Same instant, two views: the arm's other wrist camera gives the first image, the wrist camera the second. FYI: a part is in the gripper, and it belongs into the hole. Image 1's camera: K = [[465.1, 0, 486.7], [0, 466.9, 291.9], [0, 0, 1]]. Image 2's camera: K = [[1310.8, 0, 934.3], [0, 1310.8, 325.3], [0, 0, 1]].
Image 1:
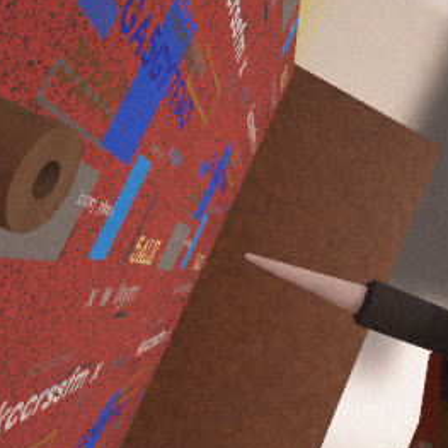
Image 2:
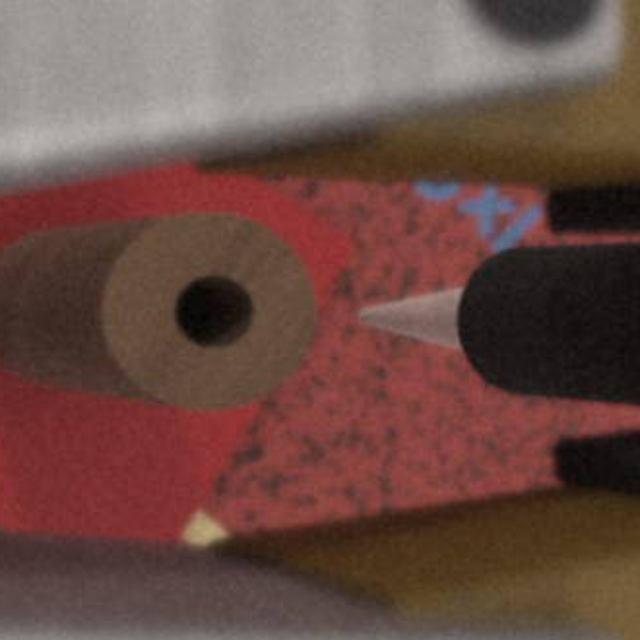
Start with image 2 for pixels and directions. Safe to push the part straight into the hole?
Yes. It's lined up and straight, so slide it straight in.
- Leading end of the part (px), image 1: x=245, y=255
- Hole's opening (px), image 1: x=47, y=180
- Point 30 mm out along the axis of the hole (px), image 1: x=254, y=260
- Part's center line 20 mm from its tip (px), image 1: x=354, y=297
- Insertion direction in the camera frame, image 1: [-0.84, -0.37, -0.40]
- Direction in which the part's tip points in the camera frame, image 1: [-0.84, -0.37, -0.40]
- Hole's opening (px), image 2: x=215, y=311
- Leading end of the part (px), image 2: x=365, y=316
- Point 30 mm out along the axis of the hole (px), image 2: x=371, y=315
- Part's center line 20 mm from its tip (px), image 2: x=508, y=320
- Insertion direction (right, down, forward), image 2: [-0.75, -0.02, 0.67]
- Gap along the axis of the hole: 28.5 mm
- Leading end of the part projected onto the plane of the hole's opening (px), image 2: x=218, y=312
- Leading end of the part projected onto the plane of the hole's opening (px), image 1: x=48, y=179
